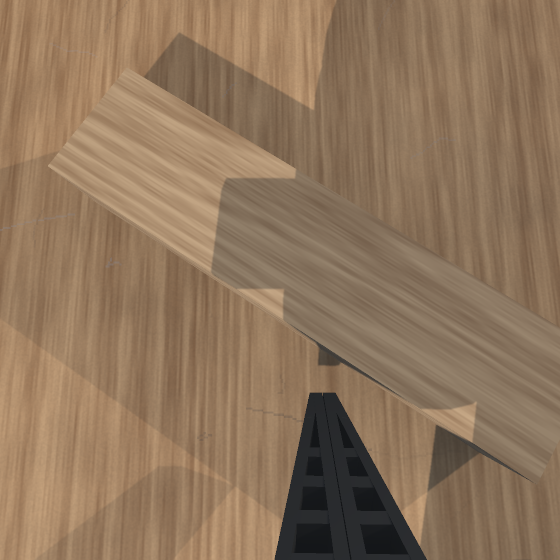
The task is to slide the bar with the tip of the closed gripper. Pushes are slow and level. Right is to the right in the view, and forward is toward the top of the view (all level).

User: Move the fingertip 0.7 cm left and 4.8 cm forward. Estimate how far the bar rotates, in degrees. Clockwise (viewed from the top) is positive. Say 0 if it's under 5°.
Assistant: 0

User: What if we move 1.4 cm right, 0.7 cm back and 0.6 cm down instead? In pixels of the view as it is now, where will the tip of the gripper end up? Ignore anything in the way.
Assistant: (372, 442)

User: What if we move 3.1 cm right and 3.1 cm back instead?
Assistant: (449, 552)

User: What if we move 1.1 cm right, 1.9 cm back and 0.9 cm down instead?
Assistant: (359, 485)
